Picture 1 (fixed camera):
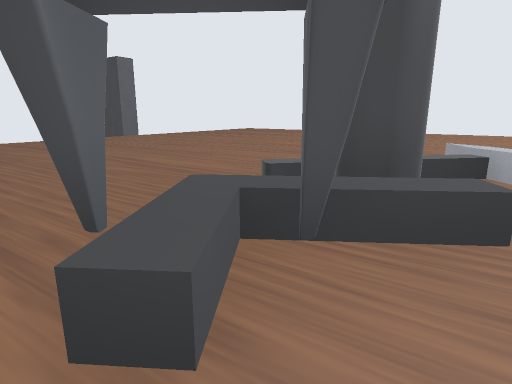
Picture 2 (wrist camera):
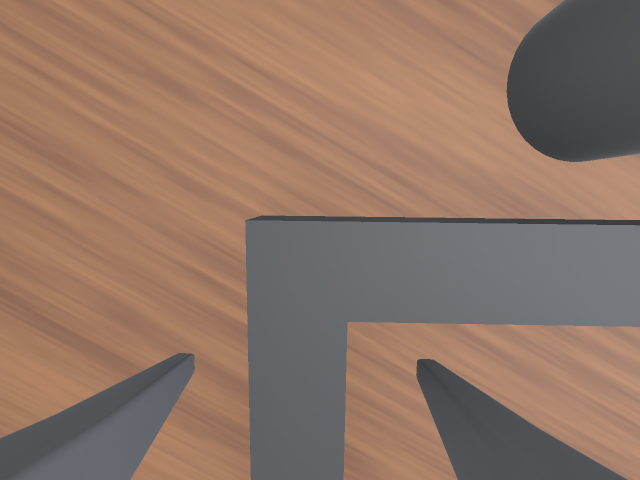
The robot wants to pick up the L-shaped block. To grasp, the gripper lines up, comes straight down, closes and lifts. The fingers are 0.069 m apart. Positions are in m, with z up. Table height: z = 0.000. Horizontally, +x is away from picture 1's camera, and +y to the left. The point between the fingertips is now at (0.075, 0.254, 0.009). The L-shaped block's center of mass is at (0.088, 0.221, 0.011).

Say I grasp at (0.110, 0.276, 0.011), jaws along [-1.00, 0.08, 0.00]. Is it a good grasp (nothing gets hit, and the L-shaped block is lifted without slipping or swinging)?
No
